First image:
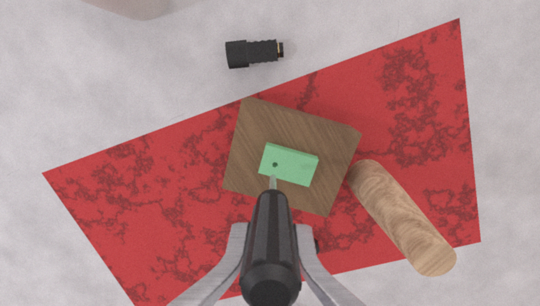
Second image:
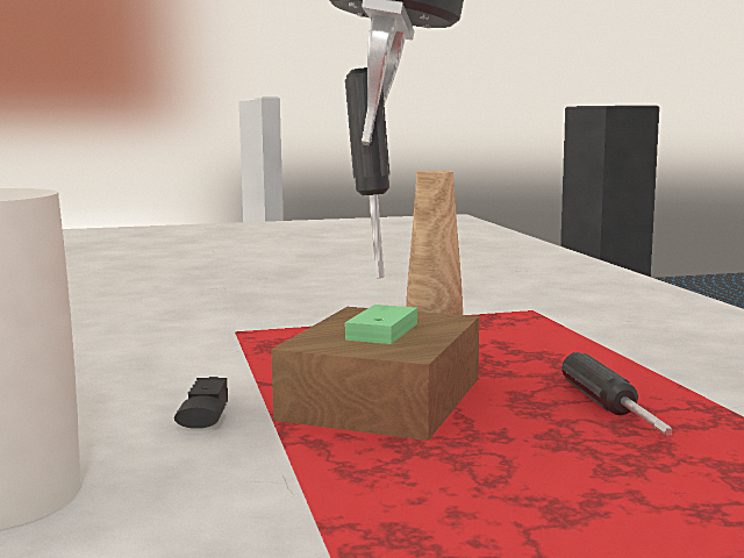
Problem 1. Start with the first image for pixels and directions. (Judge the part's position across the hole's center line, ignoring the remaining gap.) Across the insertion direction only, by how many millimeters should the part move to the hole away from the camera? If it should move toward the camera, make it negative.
-1 mm
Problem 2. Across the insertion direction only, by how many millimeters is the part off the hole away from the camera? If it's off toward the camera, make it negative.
+1 mm
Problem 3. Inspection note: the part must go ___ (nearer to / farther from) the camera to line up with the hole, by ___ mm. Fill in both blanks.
Nearer to, 1 mm
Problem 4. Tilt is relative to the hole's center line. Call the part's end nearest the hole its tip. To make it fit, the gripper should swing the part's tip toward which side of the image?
Right
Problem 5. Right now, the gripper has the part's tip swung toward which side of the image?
Left
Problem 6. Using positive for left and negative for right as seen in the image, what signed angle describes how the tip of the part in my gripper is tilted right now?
2°
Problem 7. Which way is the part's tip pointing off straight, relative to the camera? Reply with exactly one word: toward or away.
away
